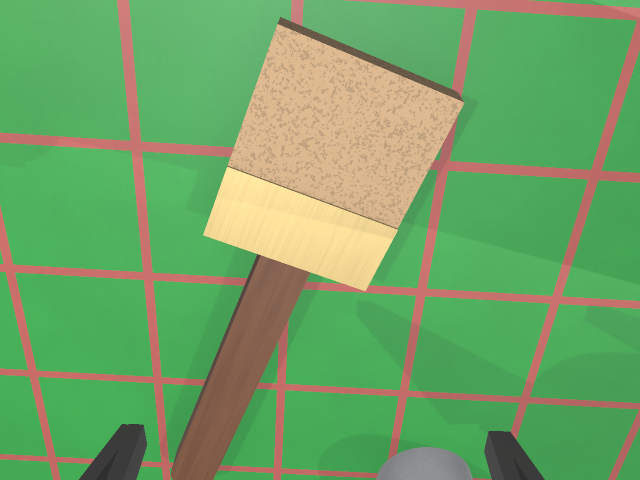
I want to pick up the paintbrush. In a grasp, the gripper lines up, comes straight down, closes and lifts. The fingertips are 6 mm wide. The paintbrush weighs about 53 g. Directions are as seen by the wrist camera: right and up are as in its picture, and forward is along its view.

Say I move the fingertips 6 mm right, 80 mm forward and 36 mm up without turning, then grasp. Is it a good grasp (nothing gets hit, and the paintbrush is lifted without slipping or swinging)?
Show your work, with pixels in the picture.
Open fingertips: (230, 254) and (437, 257)
Their height above the table: 8 mm
Way in: clear.
The fingers overlap it by 5 mm from their tips.
Width at the pads: 42 mm
Once gripped, the pads press on it about 20° from head-on.
Weight: about 53 g
Center of mass: (286, 255), 6 mm horizontally from the middle of where it's gripped
The pads can hold that.
Answer: Yes.

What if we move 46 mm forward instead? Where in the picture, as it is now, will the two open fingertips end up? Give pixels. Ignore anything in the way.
(192, 382) and (441, 386)

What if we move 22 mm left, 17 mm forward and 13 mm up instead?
(73, 356) and (372, 362)
